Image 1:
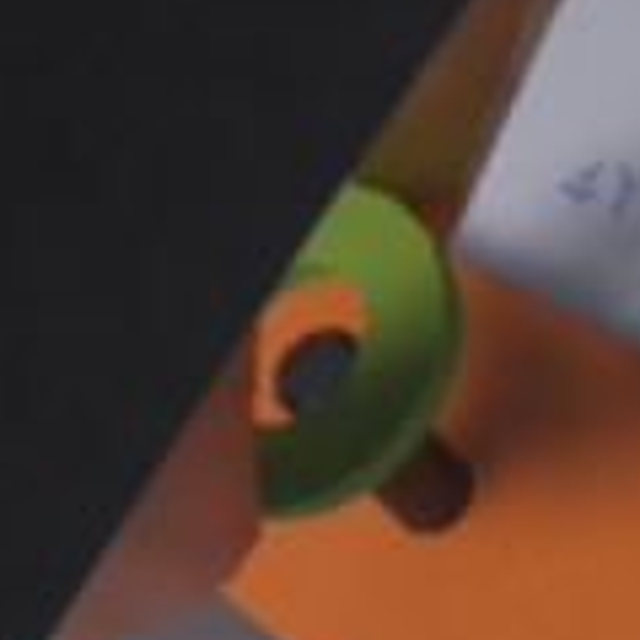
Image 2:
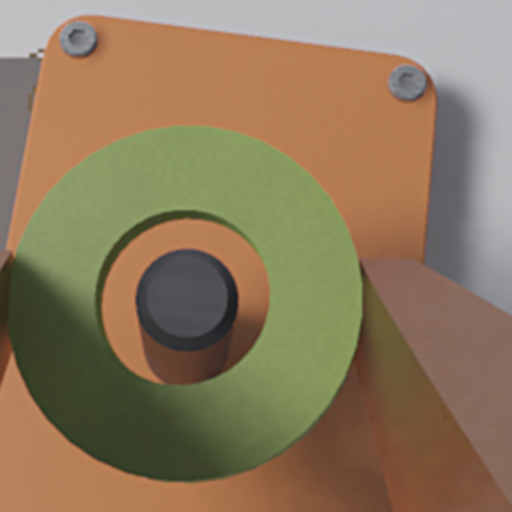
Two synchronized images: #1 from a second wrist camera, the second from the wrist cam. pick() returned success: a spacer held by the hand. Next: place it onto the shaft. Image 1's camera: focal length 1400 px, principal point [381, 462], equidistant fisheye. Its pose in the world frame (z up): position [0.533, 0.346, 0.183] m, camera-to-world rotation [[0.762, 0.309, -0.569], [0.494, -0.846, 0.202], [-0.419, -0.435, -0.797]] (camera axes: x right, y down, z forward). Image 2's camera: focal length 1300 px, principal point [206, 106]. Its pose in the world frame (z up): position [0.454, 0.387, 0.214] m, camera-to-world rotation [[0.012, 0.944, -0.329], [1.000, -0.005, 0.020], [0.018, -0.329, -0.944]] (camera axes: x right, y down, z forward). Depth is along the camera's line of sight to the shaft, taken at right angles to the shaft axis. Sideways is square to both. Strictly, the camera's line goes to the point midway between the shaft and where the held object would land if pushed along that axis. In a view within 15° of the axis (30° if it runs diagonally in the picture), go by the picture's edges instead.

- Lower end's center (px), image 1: [308, 356]
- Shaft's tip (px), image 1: [311, 365]
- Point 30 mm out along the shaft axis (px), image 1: [185, 231]
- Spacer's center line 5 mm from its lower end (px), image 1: [286, 340]
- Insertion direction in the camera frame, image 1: [0.42, 0.43, 0.80]
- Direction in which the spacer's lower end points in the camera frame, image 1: [0.48, 0.32, 0.82]
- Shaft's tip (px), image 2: [187, 297]
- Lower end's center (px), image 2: [187, 303]
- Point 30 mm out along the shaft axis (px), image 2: [188, 241]
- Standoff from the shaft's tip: 3 mm
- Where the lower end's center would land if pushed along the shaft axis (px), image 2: [187, 307]
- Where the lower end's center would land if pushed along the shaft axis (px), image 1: [318, 368]
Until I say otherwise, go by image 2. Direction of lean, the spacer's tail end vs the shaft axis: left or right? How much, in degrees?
Left, 7°
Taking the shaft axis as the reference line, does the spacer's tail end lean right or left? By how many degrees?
Left, 7°
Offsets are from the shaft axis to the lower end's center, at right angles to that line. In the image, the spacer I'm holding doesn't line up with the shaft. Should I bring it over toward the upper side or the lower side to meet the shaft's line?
upper
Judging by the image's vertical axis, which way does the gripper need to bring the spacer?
Up
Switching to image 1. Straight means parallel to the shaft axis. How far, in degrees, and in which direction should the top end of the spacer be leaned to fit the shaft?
7° to the right
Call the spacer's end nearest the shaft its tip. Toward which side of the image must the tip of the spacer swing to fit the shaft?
Left
